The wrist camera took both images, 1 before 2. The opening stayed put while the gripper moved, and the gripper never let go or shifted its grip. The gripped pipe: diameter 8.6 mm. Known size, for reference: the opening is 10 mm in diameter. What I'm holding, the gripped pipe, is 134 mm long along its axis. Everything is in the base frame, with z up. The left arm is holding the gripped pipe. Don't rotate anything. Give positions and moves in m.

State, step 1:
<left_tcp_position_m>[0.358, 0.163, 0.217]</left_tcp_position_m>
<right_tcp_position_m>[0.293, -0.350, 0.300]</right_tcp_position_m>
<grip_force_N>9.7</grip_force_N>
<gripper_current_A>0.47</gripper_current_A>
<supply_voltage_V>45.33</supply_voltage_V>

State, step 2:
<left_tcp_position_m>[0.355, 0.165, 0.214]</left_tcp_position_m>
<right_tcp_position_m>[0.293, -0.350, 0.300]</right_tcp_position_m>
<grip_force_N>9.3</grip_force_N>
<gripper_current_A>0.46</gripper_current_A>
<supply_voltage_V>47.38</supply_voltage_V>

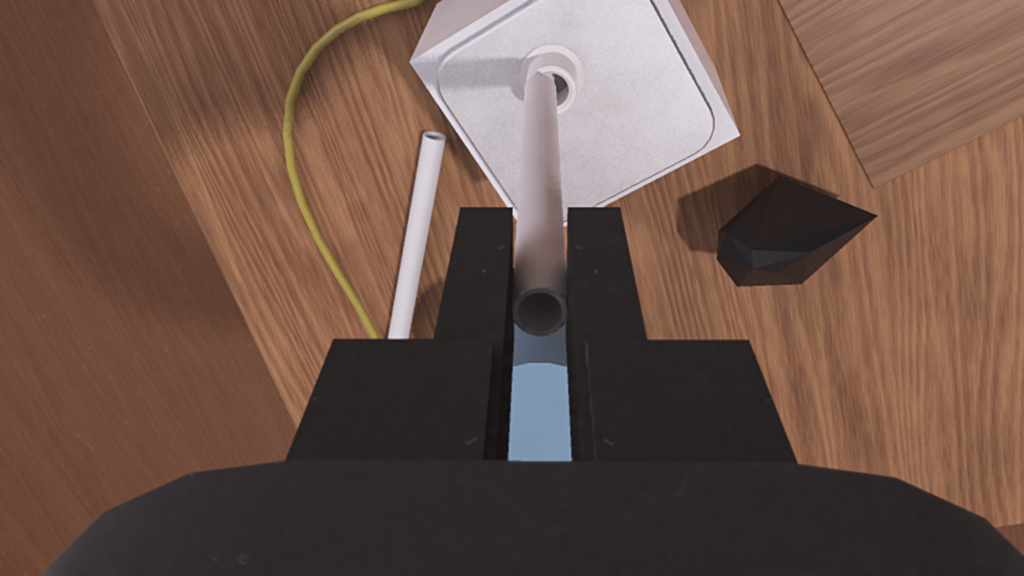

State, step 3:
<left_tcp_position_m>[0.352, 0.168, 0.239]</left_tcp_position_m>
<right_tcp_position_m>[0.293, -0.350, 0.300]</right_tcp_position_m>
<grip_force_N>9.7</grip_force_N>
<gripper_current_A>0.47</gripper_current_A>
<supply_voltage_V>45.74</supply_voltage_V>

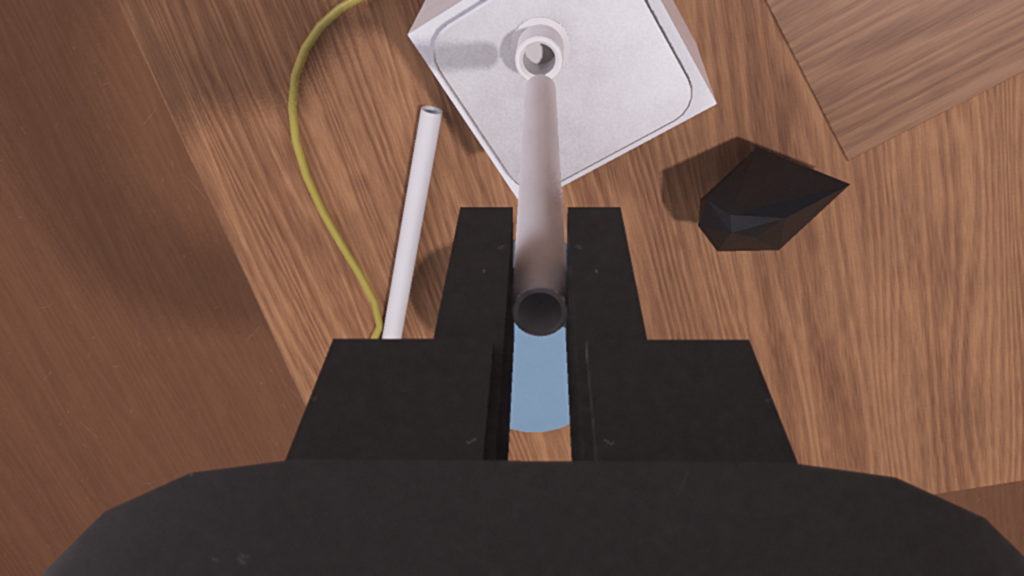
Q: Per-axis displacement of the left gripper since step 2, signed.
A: [-0.003, 0.003, 0.025]

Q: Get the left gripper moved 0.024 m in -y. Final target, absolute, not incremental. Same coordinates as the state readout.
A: [0.352, 0.144, 0.239]
